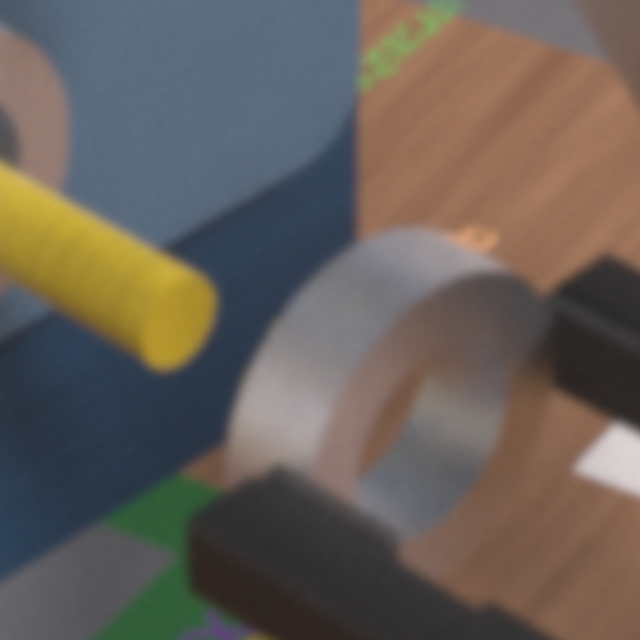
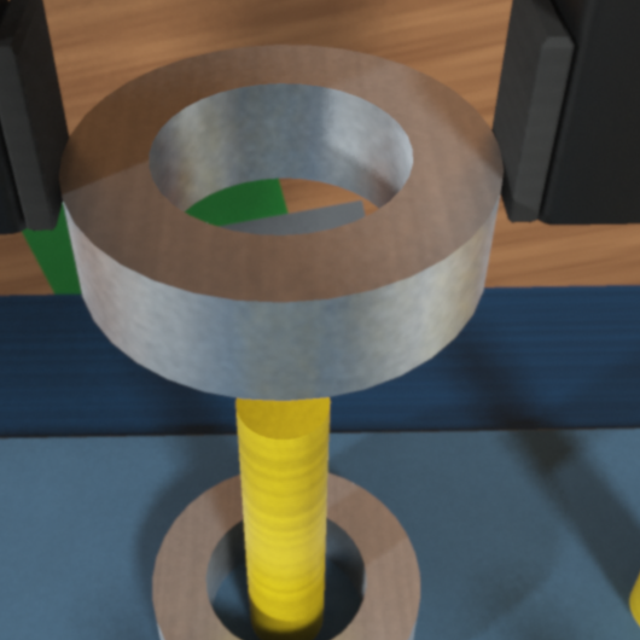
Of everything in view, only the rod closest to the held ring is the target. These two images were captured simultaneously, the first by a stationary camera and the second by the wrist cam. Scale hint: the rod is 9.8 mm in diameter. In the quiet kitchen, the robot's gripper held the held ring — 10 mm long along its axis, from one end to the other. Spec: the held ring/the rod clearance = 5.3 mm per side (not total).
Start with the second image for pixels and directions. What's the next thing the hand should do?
It's lined up and straight, so push it straight on.
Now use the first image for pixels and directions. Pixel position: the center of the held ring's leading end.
[353, 396]
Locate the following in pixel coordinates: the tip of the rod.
[178, 322]
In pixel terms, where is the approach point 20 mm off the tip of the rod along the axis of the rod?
[327, 407]
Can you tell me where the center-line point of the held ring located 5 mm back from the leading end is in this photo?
[392, 418]
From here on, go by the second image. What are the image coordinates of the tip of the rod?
[283, 402]
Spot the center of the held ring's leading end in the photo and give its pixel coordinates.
[282, 249]
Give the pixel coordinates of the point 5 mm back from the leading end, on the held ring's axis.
[281, 202]
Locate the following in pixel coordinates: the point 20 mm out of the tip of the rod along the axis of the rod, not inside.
[280, 256]
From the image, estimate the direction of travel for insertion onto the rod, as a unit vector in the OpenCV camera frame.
[0.02, 0.74, 0.67]
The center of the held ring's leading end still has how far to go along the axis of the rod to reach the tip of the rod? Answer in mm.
24 mm
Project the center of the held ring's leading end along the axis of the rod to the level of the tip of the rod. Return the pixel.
[285, 426]
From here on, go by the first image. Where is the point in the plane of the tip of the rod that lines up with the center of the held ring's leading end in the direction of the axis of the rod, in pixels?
[176, 295]
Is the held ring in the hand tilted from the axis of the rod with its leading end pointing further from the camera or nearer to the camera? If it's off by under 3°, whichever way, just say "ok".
ok
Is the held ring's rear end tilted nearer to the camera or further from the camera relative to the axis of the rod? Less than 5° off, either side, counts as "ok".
ok
